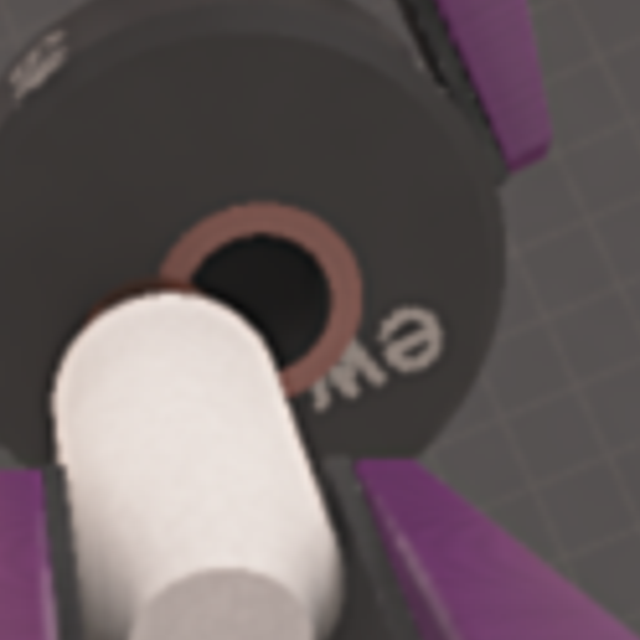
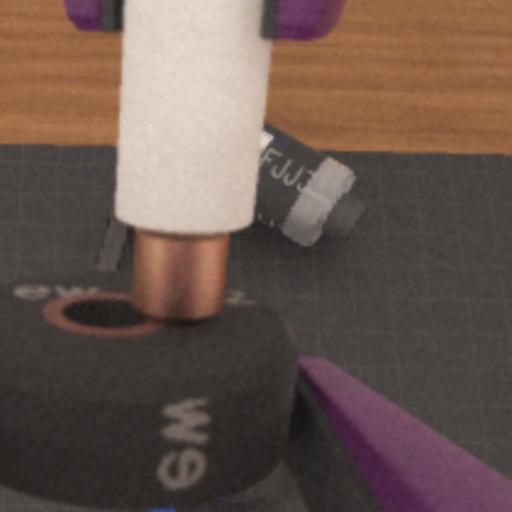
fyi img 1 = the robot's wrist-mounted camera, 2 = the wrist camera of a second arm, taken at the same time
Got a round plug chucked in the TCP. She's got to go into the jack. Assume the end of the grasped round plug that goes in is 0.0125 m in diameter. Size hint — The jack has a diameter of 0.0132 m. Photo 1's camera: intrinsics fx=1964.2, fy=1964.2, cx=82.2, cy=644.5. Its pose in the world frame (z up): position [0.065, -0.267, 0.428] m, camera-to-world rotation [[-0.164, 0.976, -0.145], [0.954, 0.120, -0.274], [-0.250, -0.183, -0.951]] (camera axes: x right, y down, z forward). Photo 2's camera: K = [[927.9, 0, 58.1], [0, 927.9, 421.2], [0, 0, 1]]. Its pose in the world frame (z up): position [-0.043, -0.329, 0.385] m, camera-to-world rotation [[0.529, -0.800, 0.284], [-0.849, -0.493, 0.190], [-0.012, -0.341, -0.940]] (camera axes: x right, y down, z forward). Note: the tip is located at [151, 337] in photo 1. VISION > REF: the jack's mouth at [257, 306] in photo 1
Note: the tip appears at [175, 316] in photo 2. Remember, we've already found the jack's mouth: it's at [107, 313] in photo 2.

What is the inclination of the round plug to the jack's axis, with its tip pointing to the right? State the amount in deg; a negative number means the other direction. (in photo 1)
0
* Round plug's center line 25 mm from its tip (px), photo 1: [178, 458]
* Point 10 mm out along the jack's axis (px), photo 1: [272, 349]
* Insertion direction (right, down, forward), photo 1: [-0.05, -0.50, 0.86]
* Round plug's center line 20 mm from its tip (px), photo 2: [187, 169]
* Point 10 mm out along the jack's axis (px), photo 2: [110, 243]
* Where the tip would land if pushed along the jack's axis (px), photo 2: [175, 318]
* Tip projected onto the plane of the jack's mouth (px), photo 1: [151, 335]
